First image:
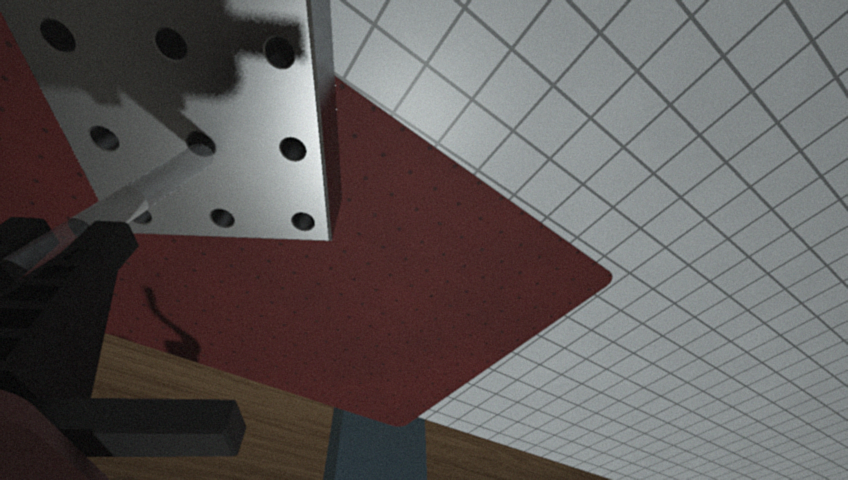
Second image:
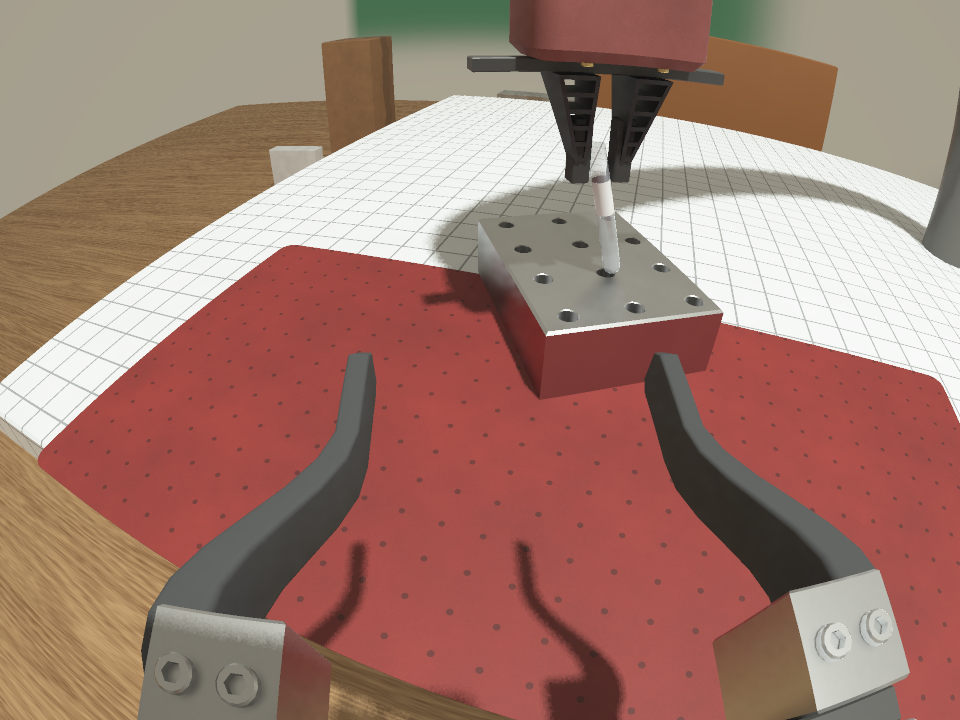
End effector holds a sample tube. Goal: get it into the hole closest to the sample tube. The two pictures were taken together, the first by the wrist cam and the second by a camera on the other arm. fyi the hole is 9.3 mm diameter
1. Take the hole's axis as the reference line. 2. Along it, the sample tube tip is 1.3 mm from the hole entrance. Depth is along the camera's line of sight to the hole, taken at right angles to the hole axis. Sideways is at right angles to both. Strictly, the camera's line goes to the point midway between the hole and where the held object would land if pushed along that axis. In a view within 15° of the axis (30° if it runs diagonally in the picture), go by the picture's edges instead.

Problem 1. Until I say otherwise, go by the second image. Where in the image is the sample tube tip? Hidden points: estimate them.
(612, 272)
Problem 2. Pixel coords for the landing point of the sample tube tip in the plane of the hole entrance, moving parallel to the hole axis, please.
(611, 274)
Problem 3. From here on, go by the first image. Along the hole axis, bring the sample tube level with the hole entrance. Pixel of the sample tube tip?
(209, 150)
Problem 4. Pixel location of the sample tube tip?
(207, 151)
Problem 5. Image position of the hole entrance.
(200, 144)
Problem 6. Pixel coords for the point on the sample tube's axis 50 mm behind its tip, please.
(90, 227)
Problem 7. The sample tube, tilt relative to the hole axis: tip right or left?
right
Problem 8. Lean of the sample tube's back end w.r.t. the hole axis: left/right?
left
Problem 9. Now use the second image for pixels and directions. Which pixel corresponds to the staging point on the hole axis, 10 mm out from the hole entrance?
(607, 255)
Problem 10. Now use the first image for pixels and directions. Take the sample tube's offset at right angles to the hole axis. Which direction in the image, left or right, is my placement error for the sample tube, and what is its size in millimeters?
Right, 3.4 mm
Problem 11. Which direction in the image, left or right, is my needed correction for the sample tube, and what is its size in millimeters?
Left, 3.4 mm
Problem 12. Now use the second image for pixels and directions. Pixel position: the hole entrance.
(605, 272)
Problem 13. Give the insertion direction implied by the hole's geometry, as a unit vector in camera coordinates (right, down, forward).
[0.00, 0.79, 0.61]
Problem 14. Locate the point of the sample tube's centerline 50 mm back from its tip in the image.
(601, 183)
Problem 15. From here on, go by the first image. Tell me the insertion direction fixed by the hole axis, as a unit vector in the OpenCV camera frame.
[-0.04, -0.62, 0.78]
